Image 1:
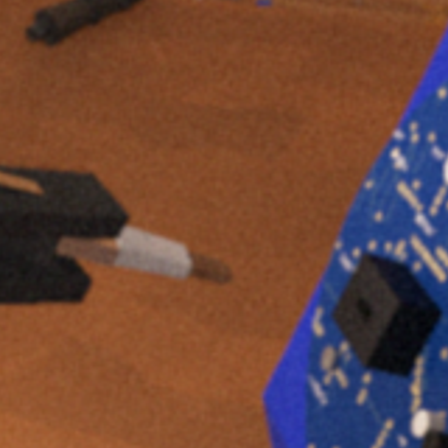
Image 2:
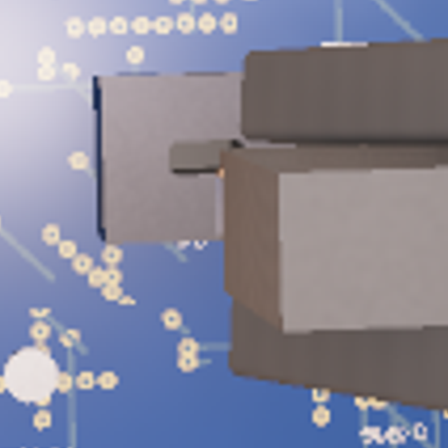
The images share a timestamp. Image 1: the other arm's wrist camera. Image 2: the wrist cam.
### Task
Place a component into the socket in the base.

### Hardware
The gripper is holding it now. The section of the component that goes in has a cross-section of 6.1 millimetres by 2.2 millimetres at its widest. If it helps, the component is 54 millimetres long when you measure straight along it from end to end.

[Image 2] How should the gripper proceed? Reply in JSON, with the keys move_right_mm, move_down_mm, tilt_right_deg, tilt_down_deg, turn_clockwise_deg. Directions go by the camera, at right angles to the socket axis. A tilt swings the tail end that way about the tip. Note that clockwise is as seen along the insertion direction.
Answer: {"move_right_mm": -0.1, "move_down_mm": -0.1, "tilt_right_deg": 0, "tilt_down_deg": 0, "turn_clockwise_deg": 0}
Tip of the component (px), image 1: (229, 274)
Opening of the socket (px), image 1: (363, 308)
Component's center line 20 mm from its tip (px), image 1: (129, 247)
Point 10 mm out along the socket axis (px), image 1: (319, 297)
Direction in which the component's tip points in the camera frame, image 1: [0.82, 0.27, 0.50]
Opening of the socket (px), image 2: (207, 157)
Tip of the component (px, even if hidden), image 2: (254, 178)
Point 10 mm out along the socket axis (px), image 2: (221, 163)
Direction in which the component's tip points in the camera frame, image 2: [-0.05, -0.02, 1.00]
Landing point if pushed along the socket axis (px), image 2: (208, 158)
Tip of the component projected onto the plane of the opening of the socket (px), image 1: (363, 309)
